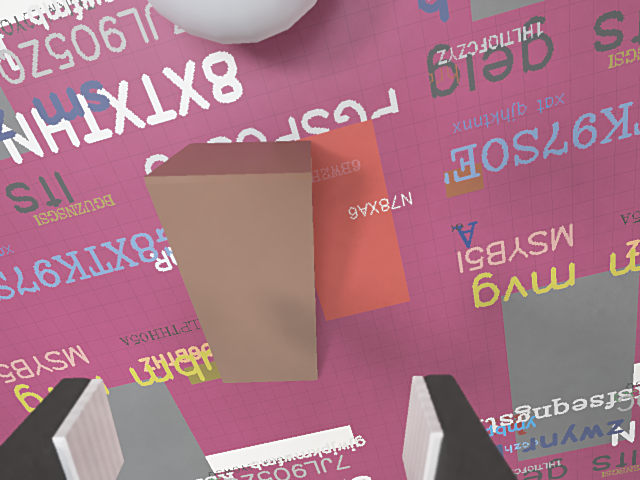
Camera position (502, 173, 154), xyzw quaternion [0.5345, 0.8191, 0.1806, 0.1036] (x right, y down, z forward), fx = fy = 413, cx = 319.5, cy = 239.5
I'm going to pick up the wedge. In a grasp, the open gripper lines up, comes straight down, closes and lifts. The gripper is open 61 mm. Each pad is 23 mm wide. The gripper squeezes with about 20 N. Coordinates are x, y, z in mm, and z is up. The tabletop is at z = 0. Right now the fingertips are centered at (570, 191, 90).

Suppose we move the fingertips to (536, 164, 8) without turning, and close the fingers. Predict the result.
It's held firmly, and lifts cleanly.

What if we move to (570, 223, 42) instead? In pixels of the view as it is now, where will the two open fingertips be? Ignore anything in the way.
(275, 329) and (459, 328)

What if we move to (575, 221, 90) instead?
(241, 471) and (509, 467)

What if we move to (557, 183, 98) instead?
(62, 393) and (407, 389)

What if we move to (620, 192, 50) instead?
(133, 424) and (312, 422)

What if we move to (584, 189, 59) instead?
(141, 362) and (351, 361)
